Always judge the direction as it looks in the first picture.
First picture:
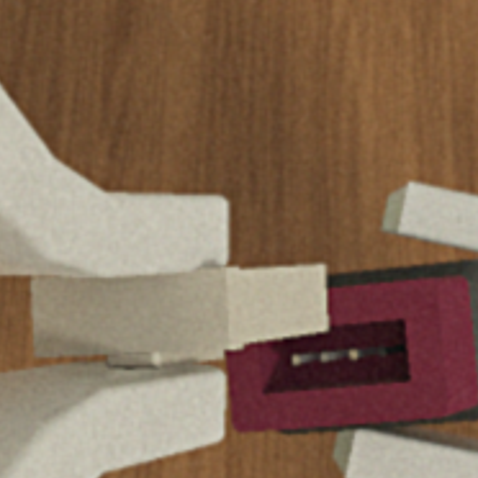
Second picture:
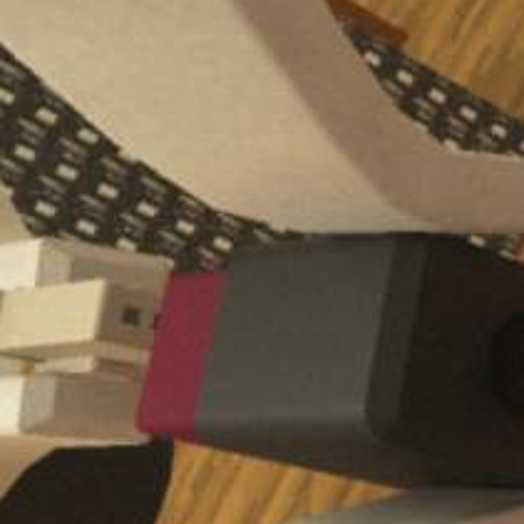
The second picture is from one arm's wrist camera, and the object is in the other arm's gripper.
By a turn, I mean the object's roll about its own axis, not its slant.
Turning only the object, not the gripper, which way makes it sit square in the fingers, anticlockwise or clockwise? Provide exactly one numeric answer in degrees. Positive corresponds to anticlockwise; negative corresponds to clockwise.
-4
